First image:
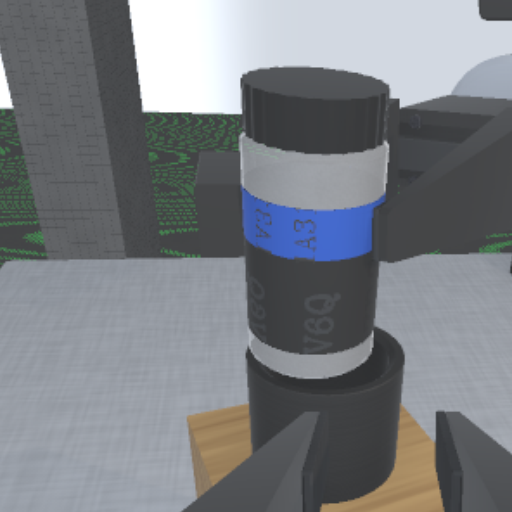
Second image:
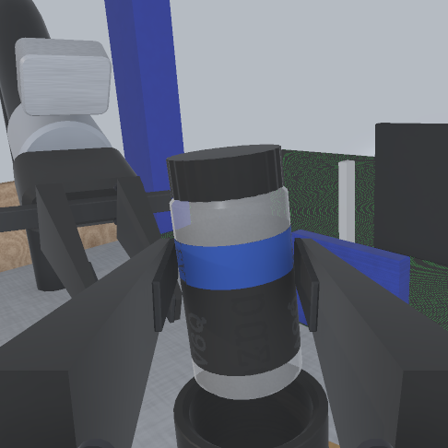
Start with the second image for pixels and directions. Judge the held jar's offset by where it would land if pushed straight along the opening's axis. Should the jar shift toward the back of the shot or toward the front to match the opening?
Toward the front
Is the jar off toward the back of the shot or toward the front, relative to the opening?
Toward the back
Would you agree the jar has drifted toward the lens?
No
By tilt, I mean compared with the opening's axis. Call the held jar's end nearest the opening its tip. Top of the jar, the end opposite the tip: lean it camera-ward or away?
Camera-ward
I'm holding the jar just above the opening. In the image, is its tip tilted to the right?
Yes
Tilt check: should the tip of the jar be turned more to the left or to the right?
left
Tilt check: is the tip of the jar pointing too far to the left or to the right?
right
